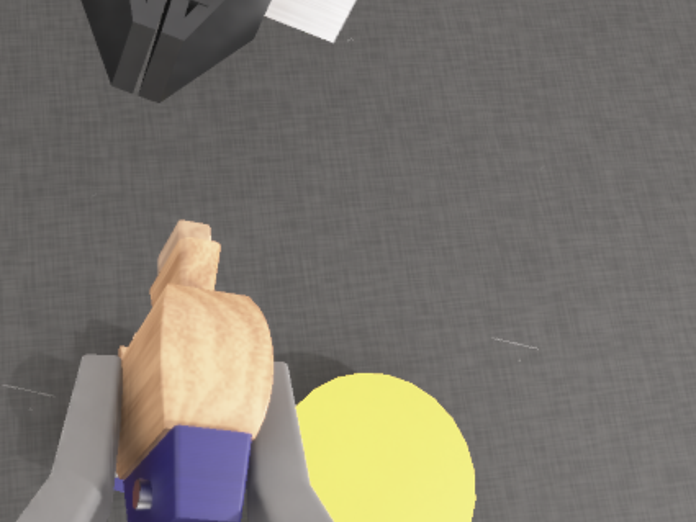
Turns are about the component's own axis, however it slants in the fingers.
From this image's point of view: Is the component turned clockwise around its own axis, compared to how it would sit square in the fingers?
Yes
